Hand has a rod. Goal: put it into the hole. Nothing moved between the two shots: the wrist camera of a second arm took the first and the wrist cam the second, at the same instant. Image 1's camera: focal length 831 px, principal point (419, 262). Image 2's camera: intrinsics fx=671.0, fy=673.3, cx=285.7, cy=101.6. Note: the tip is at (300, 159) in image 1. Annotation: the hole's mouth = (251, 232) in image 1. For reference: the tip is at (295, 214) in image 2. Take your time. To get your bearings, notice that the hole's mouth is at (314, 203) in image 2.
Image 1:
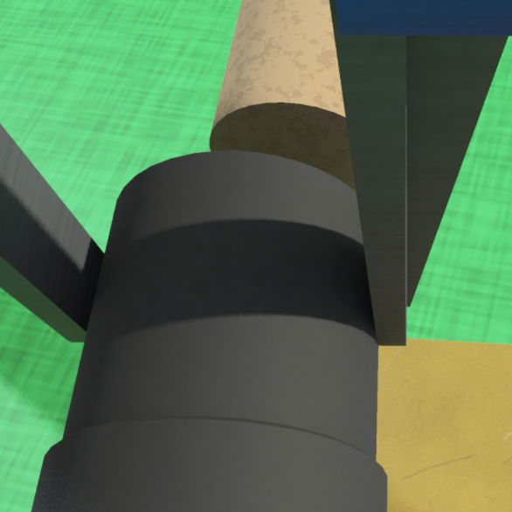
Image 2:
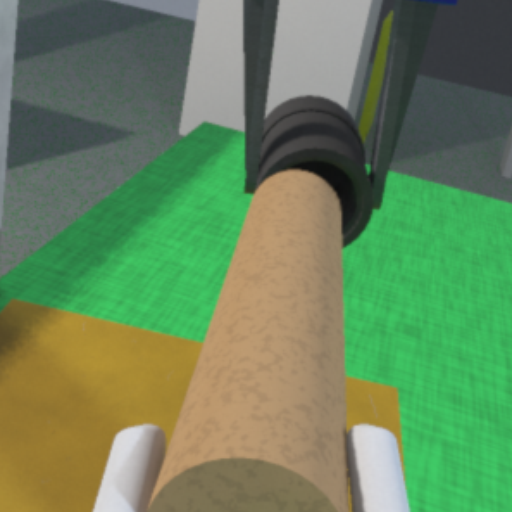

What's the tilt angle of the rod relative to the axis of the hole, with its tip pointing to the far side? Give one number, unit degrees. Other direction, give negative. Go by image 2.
4.7

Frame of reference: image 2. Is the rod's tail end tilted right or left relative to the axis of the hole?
Left

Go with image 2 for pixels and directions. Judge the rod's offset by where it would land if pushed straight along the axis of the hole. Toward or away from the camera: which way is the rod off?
Toward the camera

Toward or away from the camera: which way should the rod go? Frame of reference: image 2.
Away from the camera
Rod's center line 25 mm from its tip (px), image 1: (320, 39)
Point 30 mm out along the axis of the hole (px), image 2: (318, 249)
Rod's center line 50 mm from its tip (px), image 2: (283, 294)
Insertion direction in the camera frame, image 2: [0.00, -0.29, 0.96]
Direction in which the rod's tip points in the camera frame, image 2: [0.07, -0.21, 0.97]
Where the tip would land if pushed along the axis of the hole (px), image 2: (294, 196)
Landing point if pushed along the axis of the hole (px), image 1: (294, 226)
